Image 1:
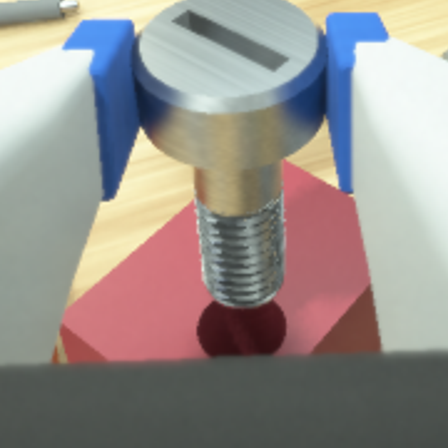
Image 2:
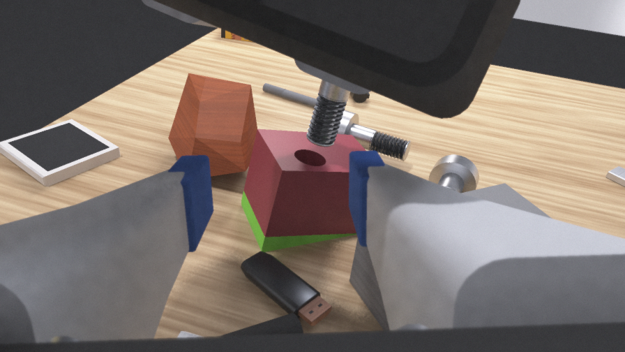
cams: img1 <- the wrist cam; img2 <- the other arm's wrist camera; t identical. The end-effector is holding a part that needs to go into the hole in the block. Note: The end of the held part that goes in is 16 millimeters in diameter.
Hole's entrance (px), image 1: (241, 327)
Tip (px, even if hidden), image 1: (244, 277)
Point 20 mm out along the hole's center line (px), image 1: (237, 261)
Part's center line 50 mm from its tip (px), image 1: (231, 76)
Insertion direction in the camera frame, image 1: [0.01, 0.79, 0.62]
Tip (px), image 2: (319, 140)
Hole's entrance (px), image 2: (310, 157)
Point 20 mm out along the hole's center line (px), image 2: (319, 124)
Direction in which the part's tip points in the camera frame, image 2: [-0.25, 0.84, 0.48]
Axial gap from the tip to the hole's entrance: 10 mm
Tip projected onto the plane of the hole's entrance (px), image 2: (315, 155)
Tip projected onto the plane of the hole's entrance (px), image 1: (246, 307)
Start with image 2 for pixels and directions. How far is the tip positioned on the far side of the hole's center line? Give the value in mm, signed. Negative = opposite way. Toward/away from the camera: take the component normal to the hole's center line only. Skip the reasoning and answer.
+4
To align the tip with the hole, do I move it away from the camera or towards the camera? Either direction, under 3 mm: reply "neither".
Towards
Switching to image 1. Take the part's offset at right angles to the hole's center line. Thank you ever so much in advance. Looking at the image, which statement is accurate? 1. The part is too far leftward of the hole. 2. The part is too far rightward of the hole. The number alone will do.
2
